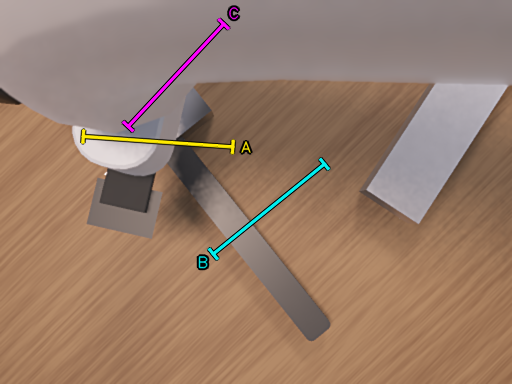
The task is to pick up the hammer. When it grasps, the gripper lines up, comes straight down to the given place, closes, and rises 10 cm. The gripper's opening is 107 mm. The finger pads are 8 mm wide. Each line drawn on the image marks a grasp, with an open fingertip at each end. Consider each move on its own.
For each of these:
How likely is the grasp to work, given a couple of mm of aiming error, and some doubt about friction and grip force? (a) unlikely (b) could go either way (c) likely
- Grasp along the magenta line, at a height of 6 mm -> a
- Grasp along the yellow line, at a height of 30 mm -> a
